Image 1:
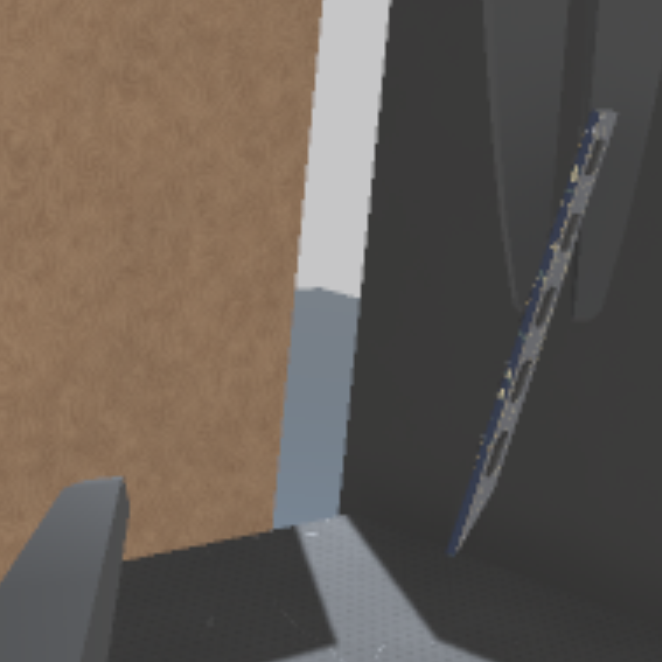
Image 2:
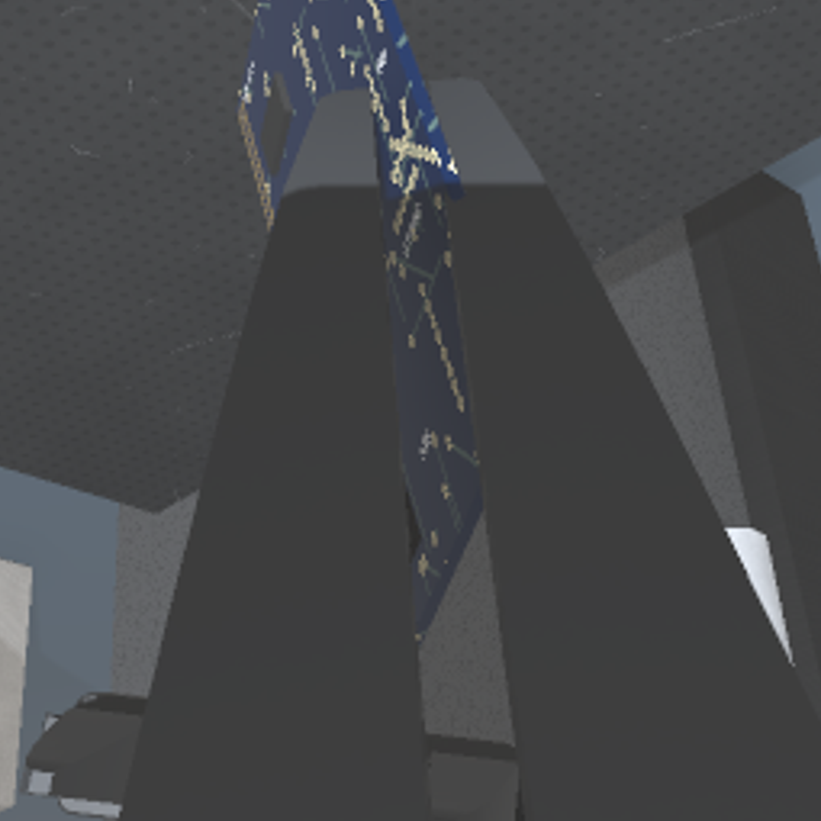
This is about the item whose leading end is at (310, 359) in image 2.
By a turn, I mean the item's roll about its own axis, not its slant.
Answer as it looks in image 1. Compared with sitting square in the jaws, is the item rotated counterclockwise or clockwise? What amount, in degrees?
Clockwise, 11 deg

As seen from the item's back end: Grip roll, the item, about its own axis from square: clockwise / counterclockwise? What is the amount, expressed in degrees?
Counterclockwise, 11 deg

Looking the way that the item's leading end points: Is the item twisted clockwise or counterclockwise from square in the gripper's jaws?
Counterclockwise
